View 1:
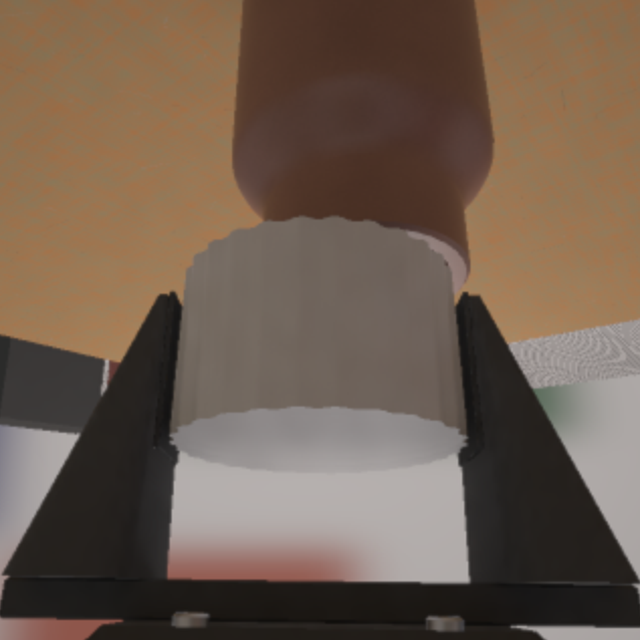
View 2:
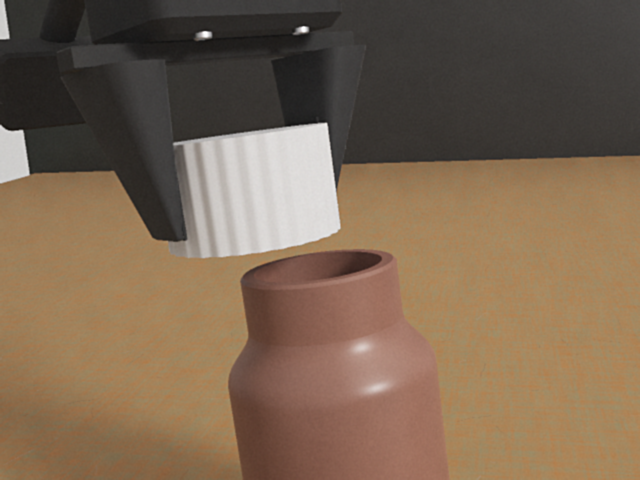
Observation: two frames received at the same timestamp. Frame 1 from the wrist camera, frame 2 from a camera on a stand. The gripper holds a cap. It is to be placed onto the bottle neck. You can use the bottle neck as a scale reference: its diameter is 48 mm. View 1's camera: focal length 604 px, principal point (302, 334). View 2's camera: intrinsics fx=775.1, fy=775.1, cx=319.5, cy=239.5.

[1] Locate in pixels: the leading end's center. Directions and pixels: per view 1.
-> (318, 290)

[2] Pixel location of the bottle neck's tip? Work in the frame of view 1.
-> (364, 282)

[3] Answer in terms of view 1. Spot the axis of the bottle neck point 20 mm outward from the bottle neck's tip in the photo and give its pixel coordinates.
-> (366, 363)

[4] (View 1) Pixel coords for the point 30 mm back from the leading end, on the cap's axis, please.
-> (317, 437)

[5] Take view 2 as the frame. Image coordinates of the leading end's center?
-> (255, 238)

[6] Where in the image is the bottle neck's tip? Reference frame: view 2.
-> (317, 265)

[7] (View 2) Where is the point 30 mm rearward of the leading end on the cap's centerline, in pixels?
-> (241, 141)

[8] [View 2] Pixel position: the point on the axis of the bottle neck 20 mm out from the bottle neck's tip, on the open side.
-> (309, 201)

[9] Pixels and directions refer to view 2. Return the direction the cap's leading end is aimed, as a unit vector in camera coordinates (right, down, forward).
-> [0.13, 0.98, 0.17]

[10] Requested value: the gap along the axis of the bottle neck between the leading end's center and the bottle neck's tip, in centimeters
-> 1.02 cm

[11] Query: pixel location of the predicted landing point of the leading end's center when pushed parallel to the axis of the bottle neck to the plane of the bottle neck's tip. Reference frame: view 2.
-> (260, 270)

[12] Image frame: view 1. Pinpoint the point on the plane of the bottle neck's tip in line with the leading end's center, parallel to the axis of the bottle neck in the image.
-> (318, 247)

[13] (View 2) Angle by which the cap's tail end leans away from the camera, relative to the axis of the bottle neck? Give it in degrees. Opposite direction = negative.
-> 0

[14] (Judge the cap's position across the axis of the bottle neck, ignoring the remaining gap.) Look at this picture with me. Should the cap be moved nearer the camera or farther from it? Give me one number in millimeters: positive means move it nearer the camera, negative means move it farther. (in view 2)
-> +6.2 mm

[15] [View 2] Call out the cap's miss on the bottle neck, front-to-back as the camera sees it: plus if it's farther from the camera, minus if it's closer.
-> +6.2 mm

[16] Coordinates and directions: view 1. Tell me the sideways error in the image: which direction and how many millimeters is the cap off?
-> Left, 9.9 mm

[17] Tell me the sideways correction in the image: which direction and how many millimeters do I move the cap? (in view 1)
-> Right, 9.9 mm
